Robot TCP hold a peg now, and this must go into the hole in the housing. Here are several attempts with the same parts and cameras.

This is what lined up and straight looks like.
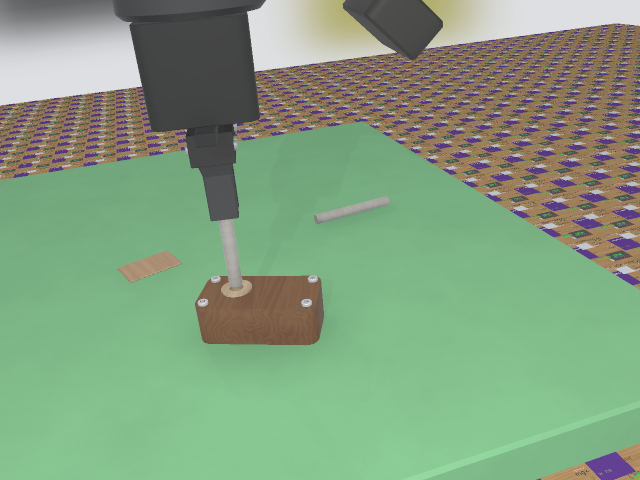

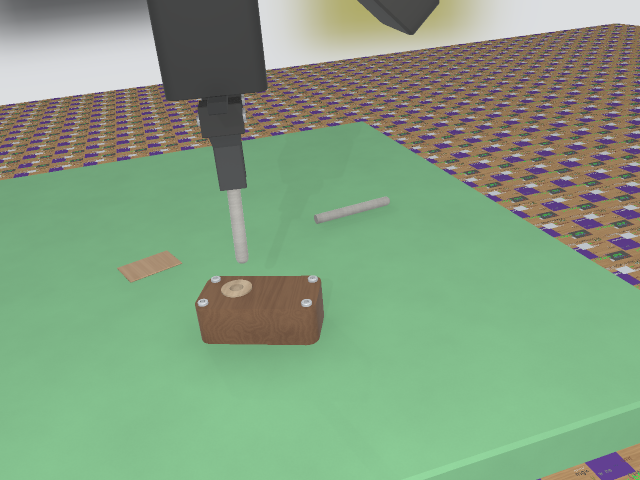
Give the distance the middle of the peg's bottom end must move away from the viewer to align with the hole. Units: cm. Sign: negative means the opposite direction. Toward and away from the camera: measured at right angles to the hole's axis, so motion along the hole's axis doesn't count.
-1.18
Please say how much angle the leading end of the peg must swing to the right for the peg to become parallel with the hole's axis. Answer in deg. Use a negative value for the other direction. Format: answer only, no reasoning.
+1
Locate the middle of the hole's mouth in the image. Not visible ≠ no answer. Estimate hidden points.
(236, 287)
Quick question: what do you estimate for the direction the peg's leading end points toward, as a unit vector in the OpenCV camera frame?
[0.09, 0.96, 0.25]

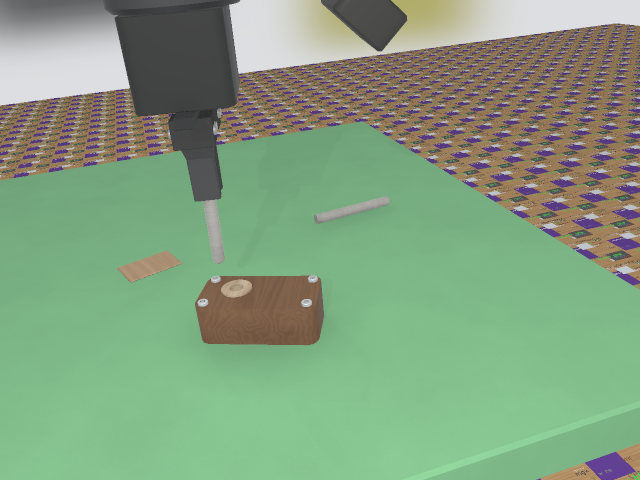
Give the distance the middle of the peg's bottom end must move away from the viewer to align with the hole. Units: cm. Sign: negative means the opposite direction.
-3.35
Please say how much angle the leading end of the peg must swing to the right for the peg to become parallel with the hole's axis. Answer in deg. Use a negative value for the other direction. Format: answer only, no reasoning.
+1
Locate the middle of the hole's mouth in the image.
(236, 287)
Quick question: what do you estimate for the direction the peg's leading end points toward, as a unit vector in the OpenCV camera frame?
[0.05, 0.87, 0.49]
